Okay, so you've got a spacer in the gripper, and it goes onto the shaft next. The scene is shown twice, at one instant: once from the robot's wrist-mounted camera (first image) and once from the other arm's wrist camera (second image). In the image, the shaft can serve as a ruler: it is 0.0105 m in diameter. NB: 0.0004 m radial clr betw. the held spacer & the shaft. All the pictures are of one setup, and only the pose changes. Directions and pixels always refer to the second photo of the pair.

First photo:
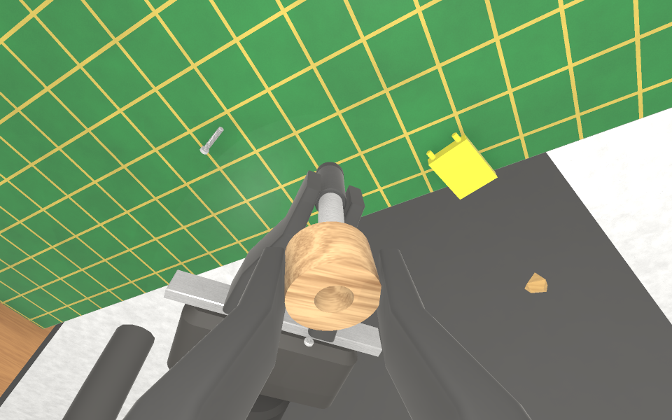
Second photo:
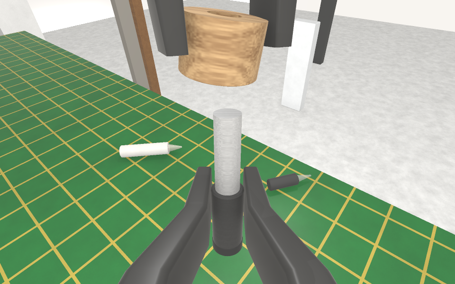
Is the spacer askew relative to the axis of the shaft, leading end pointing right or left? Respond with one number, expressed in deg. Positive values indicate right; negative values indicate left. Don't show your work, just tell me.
-8

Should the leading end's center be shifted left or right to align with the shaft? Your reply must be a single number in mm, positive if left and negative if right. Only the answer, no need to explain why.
-3.2

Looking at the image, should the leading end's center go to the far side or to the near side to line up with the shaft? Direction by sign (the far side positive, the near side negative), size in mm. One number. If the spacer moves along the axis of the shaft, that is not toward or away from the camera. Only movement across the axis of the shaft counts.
-3.9

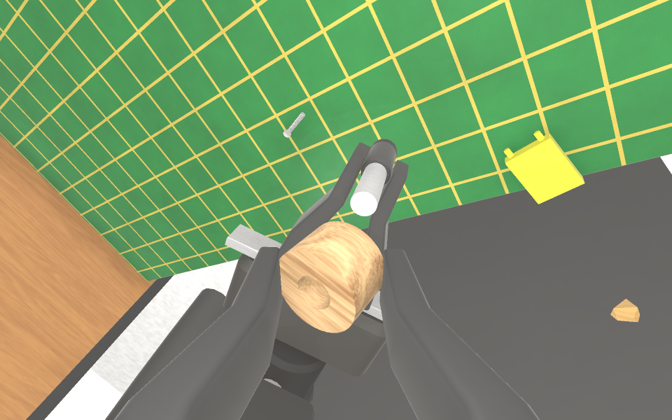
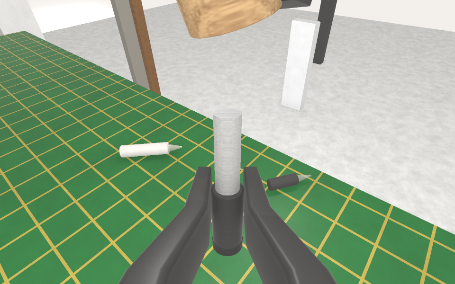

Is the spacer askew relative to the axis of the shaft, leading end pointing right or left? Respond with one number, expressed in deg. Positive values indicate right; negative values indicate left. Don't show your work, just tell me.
17

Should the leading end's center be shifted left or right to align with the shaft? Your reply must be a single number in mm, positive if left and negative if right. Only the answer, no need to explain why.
2.0

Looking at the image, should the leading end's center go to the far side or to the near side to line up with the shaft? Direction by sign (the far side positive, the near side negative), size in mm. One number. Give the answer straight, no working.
4.8

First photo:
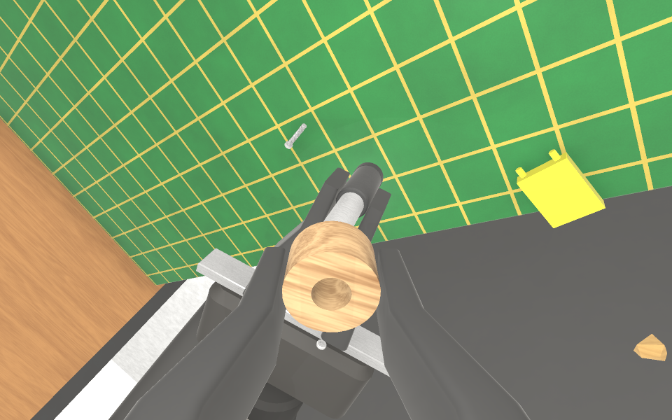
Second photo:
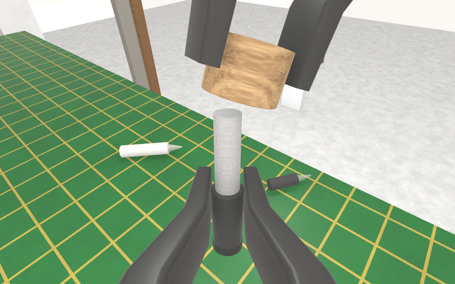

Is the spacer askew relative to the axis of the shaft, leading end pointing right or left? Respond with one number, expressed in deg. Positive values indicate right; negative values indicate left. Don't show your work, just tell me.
-15

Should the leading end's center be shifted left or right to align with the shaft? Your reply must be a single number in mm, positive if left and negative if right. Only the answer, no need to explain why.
4.0

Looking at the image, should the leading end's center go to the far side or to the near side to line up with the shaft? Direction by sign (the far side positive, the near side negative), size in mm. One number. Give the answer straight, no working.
-0.5
